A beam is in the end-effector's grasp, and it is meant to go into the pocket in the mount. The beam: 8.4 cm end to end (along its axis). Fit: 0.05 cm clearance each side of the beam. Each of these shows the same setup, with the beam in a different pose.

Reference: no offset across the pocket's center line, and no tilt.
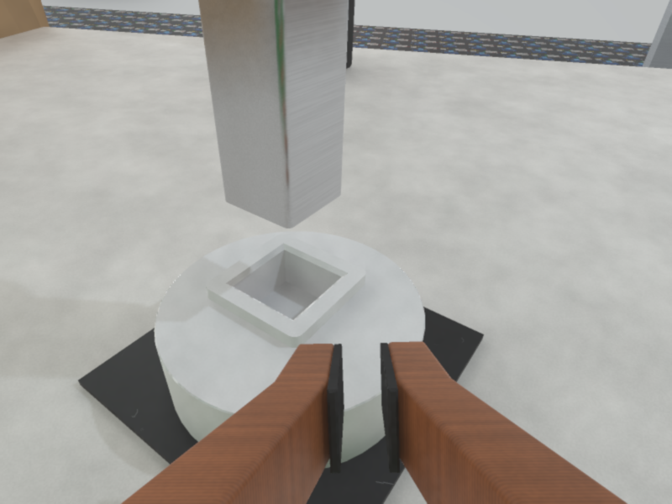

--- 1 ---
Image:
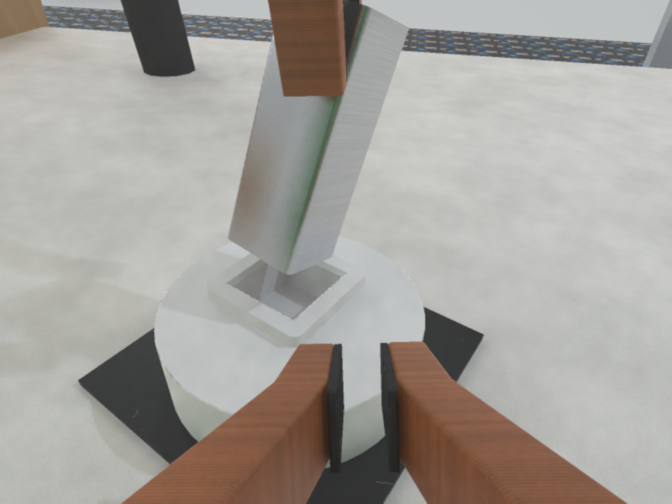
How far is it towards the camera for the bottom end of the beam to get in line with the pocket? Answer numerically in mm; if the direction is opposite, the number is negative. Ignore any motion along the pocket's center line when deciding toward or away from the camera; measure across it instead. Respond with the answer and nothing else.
-0.9
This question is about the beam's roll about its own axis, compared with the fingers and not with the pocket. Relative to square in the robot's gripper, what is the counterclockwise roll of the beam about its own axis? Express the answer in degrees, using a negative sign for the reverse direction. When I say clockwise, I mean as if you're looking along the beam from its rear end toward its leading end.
-30
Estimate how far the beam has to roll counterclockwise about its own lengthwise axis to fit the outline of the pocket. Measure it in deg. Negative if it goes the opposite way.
-1
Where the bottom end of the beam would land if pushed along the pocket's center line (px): (283, 279)

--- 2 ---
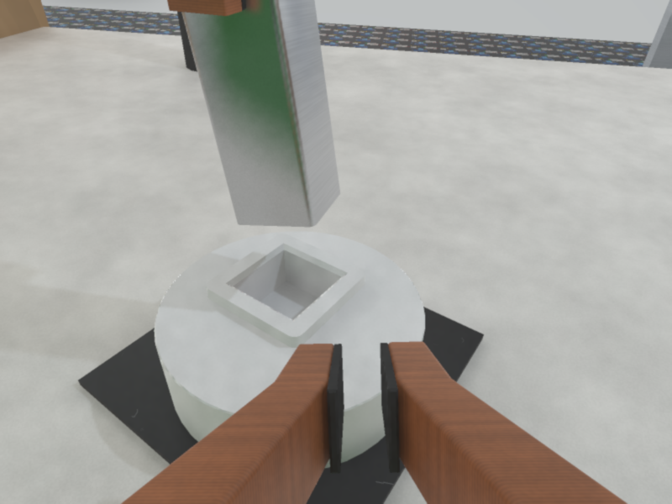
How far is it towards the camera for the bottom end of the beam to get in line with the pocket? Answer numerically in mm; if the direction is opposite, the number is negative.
2.9
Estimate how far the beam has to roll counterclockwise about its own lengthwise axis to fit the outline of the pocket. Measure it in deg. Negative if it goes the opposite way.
-17
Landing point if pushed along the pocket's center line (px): (293, 273)

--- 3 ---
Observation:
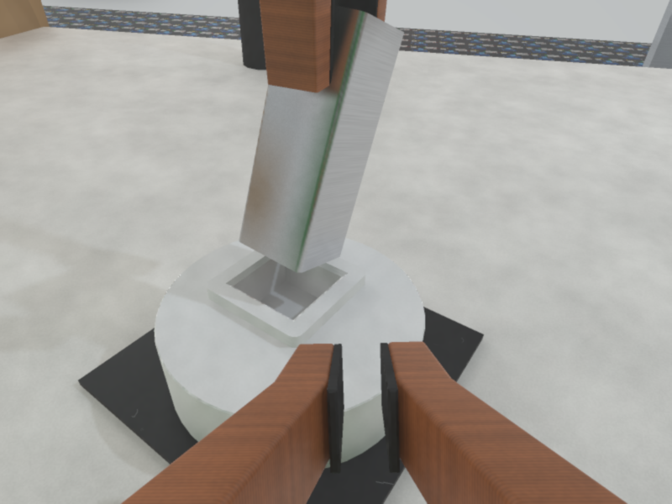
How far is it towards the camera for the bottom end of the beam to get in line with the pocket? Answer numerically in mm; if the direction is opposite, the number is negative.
2.9
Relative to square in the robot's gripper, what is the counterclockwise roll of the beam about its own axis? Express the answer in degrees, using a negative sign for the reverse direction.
-12
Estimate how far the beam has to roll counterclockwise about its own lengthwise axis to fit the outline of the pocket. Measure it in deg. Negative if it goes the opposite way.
-1
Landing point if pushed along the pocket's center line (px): (292, 273)

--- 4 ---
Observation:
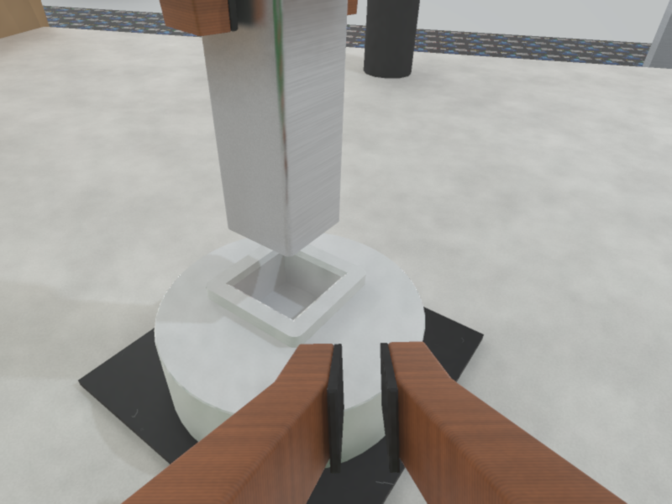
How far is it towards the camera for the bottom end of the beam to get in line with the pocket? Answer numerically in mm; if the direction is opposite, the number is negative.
-0.4
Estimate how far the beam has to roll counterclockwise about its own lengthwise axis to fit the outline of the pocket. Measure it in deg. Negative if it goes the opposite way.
0
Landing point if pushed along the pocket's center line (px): (287, 278)

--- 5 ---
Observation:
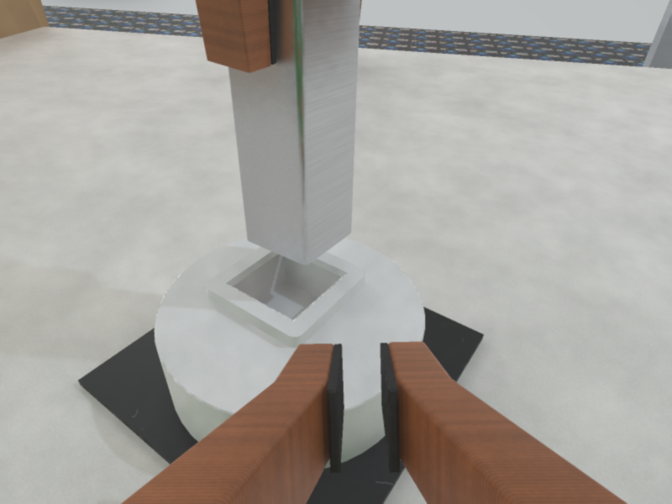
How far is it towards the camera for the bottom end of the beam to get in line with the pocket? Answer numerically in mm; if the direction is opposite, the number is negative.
5.0
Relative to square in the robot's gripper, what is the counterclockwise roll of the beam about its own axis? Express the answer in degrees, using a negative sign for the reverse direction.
0
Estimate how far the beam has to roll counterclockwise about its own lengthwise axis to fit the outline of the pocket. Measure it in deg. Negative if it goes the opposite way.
0
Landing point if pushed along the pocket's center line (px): (300, 269)
